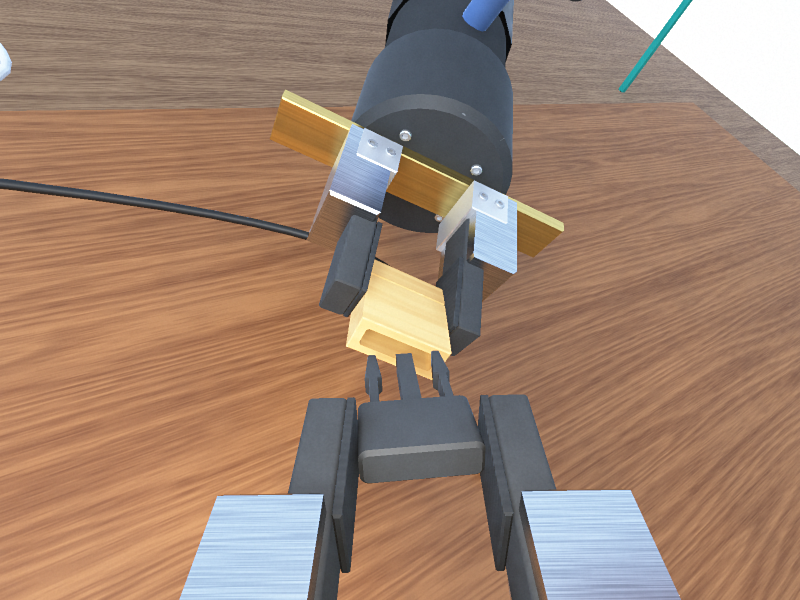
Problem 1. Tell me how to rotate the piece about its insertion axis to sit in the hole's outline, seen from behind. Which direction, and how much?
Clockwise, 28 degrees

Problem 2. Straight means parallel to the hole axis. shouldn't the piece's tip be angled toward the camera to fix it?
yes

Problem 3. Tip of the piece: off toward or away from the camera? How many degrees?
Away, 11°

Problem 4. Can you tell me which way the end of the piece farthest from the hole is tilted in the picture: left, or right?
Right

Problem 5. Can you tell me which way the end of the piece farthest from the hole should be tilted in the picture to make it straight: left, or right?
Left

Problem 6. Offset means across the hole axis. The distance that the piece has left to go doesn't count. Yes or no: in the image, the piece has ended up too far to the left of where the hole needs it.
No

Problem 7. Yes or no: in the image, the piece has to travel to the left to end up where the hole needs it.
Yes

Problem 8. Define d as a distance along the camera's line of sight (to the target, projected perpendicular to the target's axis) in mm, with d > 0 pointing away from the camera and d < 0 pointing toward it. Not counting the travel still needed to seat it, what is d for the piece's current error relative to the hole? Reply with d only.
1.7

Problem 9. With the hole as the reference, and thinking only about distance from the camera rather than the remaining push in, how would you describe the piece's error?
Further from the camera than the target

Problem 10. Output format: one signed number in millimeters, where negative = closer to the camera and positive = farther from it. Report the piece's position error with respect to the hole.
1.7
